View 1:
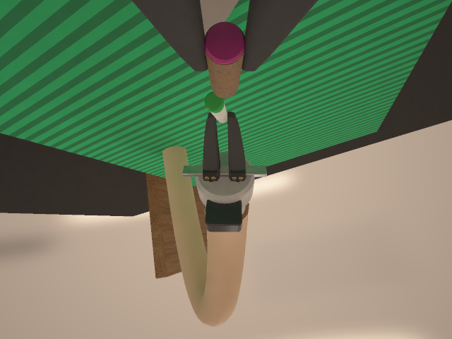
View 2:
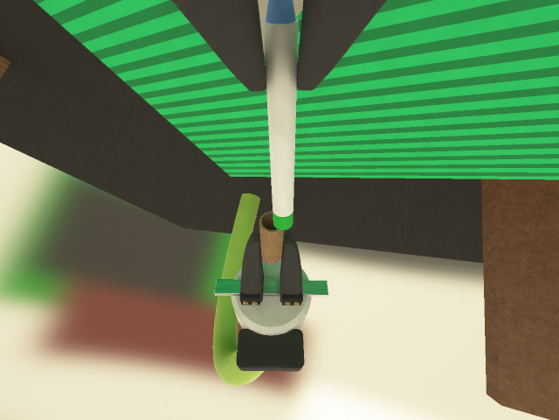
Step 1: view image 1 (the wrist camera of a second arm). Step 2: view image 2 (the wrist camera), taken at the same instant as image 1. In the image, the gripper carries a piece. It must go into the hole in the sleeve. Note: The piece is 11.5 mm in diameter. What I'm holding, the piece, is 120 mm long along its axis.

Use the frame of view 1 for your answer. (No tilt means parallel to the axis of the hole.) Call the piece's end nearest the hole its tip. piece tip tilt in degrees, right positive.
-3

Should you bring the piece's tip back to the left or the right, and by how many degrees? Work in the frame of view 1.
The right, 3°

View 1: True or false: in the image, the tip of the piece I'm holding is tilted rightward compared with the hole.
False

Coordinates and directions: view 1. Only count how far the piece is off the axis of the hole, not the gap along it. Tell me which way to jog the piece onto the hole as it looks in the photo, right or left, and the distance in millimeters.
Right, 7.2 millimeters

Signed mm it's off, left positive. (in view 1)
7.2 mm

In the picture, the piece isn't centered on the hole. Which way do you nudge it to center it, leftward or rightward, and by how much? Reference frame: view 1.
Rightward, 7.2 mm

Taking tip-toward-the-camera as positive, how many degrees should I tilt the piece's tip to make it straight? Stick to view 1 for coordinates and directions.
-7 degrees

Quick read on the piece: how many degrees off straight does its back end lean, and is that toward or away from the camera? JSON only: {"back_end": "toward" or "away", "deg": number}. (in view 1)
{"back_end": "away", "deg": 7}

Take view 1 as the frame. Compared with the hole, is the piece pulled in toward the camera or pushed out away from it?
Pulled in

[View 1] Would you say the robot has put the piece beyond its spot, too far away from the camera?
No

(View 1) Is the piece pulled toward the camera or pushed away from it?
pulled
